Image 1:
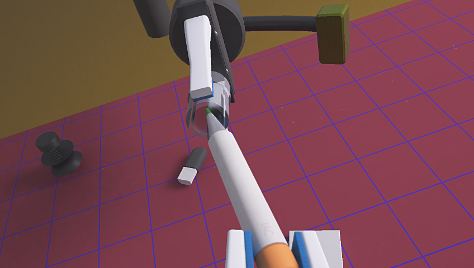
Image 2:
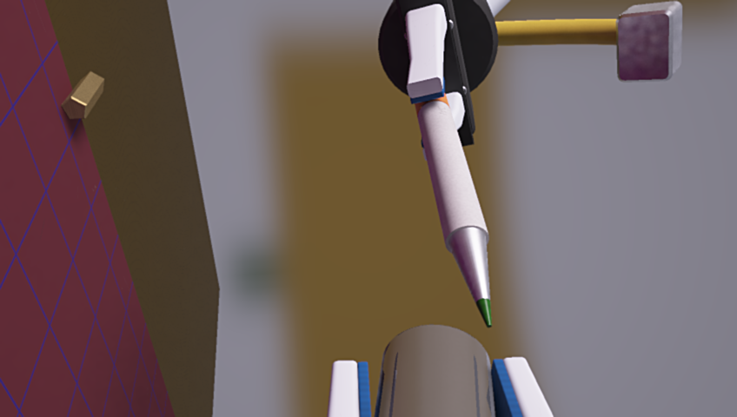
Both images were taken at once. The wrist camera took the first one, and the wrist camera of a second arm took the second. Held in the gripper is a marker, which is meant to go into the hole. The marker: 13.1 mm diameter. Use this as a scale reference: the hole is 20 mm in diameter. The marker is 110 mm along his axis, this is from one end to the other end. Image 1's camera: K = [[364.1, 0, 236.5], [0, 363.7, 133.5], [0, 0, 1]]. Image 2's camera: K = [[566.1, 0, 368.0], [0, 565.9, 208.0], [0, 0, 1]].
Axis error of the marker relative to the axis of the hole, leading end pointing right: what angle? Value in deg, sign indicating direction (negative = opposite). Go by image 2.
9

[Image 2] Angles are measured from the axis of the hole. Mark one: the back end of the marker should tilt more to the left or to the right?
right

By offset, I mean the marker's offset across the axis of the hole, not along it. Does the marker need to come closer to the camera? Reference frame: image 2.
No.

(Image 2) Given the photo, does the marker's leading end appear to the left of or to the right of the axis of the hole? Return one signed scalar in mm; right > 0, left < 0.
14

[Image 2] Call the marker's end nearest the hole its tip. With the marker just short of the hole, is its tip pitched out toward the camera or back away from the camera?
Back away from the camera

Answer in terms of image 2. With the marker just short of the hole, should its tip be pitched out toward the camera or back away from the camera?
Out toward the camera
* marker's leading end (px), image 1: (206, 108)
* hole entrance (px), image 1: (207, 120)
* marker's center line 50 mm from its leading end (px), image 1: (232, 165)
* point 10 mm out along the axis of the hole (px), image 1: (207, 128)
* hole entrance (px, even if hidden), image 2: (435, 365)
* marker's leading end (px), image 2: (489, 326)
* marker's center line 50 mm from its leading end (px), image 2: (456, 199)
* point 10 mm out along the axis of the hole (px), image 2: (436, 337)
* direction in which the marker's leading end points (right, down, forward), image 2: [0.06, 0.67, -0.74]
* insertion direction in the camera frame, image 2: [-0.12, 0.48, -0.87]
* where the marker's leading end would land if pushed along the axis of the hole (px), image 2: (492, 359)
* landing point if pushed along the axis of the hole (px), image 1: (207, 100)

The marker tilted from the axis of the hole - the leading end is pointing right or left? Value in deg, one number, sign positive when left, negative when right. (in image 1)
16

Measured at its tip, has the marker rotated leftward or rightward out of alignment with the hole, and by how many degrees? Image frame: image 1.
Leftward, 16°

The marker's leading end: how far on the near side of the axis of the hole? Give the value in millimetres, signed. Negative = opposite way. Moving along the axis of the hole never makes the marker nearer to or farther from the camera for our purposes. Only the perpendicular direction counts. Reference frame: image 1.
14

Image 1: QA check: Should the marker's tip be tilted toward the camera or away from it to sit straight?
The tip should be tilted 5° away from the camera.

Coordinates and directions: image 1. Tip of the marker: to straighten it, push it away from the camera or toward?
Away
